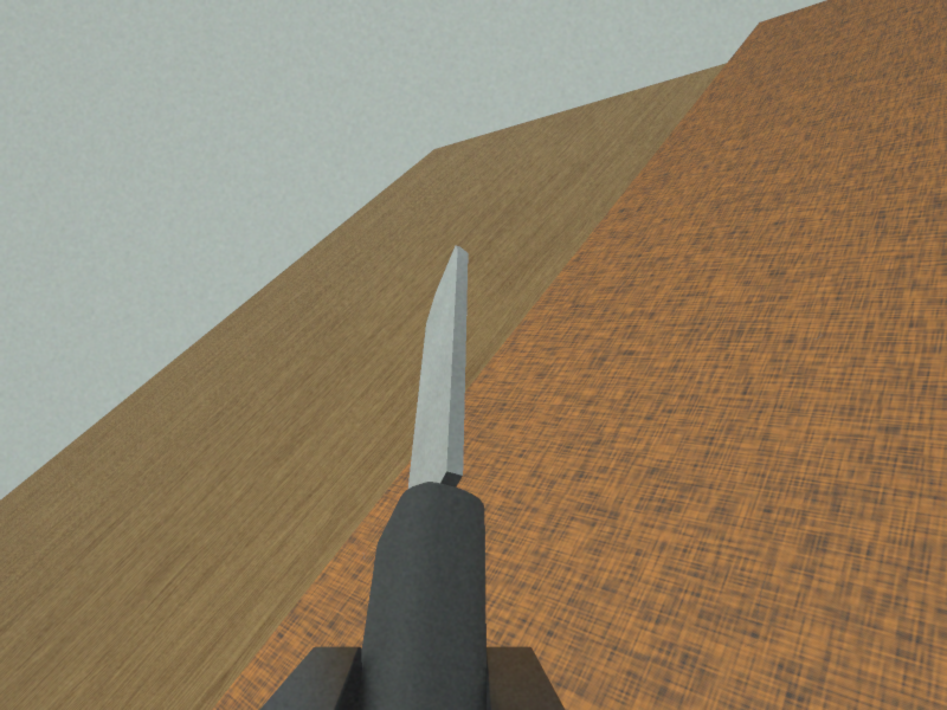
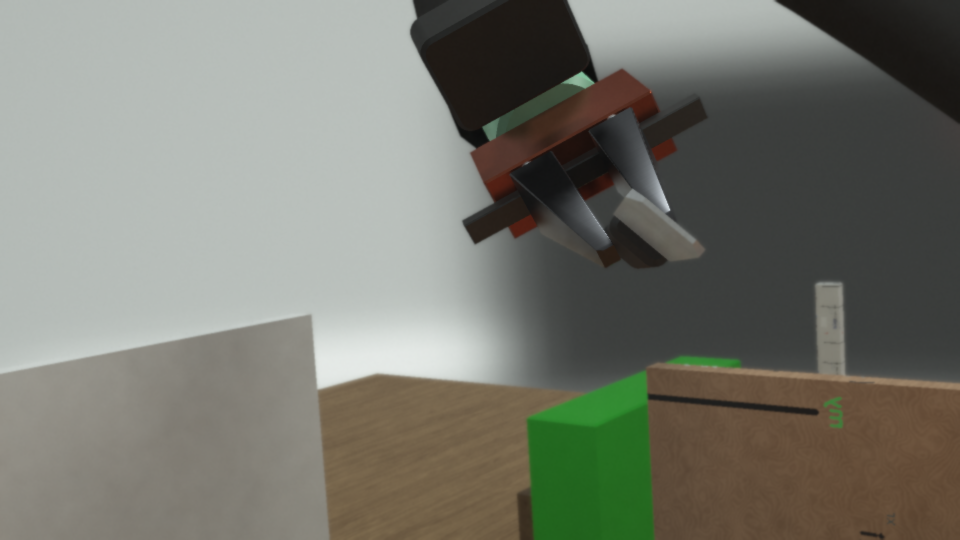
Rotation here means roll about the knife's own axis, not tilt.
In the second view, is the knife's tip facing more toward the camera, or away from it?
Toward
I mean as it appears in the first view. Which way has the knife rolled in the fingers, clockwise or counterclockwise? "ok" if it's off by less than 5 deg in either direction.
Clockwise
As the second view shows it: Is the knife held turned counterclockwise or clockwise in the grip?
Counterclockwise
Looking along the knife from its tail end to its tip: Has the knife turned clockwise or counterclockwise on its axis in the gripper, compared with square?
Clockwise
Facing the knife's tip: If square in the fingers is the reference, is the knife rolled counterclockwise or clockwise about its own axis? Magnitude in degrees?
Counterclockwise, 21 deg
